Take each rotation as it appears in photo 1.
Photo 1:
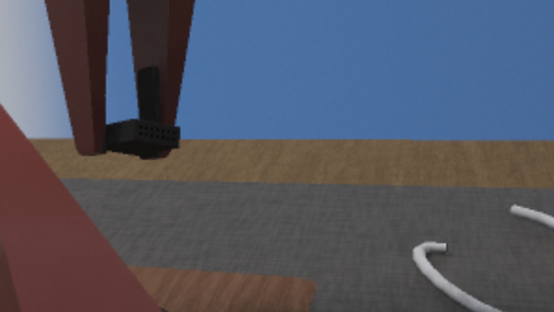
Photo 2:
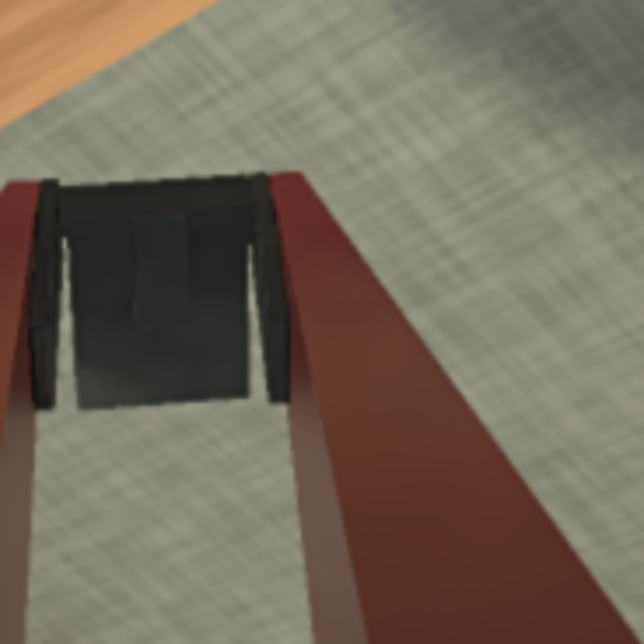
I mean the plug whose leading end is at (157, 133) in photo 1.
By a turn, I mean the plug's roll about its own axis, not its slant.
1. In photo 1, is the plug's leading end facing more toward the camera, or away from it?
toward

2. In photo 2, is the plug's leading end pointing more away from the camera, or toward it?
away

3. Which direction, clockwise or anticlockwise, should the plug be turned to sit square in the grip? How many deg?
anticlockwise, 5°
